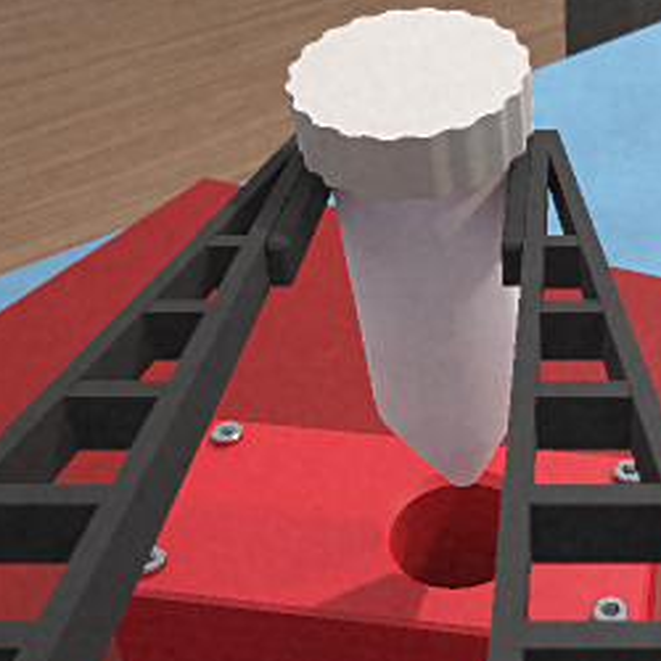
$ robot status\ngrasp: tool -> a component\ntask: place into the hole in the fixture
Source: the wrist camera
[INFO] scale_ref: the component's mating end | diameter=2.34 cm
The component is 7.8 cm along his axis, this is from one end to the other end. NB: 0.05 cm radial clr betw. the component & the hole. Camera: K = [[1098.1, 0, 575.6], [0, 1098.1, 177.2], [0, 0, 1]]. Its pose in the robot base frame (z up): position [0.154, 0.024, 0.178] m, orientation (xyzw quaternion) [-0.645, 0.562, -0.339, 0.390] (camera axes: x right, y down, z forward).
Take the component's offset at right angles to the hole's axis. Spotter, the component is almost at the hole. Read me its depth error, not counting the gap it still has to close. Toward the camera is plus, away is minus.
+2.9 mm

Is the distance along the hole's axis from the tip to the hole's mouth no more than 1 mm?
no

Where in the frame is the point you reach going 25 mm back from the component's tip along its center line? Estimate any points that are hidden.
[449, 368]

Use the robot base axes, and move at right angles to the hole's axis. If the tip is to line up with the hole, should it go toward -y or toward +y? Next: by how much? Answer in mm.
2.0 mm +y

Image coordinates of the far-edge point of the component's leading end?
[462, 457]

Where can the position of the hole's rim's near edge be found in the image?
[462, 580]

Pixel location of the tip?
[463, 471]

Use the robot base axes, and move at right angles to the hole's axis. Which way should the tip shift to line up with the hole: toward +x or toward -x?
+x

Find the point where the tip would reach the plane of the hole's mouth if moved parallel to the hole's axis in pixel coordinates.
[467, 537]

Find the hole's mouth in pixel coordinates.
[459, 525]

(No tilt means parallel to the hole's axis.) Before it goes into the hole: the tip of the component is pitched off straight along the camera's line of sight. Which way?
Away from the lens

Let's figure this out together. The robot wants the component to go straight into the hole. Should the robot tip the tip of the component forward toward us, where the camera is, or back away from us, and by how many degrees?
Forward toward us, 10 degrees.

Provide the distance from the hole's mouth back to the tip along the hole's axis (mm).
14.8

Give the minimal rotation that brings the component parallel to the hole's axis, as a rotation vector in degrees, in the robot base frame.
[0, 11, 0]

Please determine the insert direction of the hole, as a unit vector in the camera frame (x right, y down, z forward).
[0.00, 0.89, 0.47]

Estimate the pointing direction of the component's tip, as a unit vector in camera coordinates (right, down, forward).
[0.02, 0.79, 0.62]
